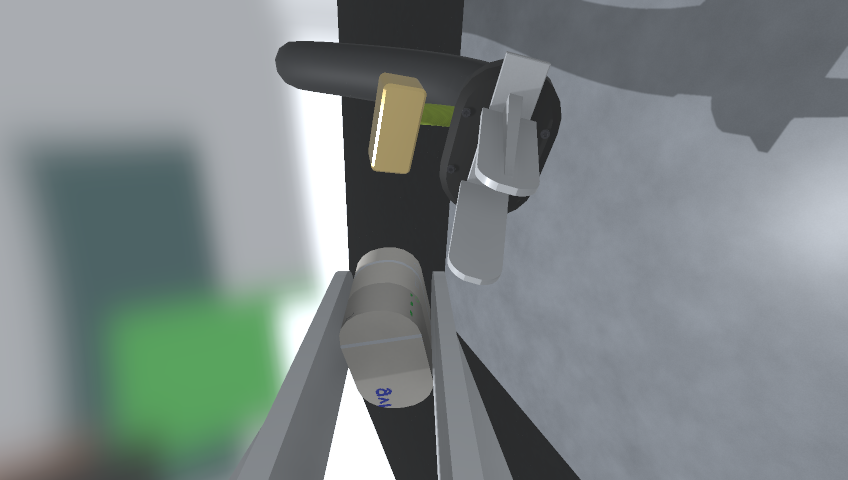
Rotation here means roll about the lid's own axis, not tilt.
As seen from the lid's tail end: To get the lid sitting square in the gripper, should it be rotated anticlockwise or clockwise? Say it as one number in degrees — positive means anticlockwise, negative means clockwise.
-11.4

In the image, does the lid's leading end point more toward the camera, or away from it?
away
